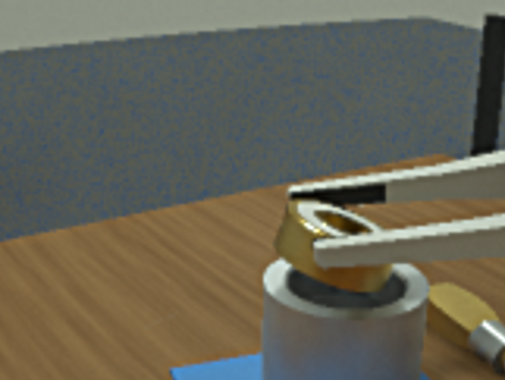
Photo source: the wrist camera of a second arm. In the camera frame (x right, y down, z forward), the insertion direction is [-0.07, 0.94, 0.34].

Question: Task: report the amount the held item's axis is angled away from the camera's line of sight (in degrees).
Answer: 72°

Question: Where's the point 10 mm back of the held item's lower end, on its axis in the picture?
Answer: (341, 234)

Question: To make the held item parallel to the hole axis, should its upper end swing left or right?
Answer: Left

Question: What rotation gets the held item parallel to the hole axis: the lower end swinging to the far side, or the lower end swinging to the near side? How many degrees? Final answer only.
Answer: Far side, 5°

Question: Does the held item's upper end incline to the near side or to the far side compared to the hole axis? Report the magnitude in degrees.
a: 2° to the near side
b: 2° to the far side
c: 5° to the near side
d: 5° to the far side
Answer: d

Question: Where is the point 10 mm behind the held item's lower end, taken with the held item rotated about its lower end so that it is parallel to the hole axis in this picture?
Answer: (331, 233)

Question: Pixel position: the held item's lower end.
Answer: (329, 263)

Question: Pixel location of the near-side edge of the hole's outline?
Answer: (345, 308)

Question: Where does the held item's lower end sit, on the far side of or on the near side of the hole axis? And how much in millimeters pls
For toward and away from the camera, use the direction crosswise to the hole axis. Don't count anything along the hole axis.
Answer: Hard to tell from this view: probably between 8.0 mm to the near side and 2.0 mm to the far side. I'd look again from closer, or from another side.

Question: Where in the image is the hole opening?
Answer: (346, 281)

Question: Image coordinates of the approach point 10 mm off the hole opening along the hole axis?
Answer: (348, 252)

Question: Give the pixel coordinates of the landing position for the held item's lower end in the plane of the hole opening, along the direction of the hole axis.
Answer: (328, 282)

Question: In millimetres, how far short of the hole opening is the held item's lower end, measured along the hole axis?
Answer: 6.5 mm
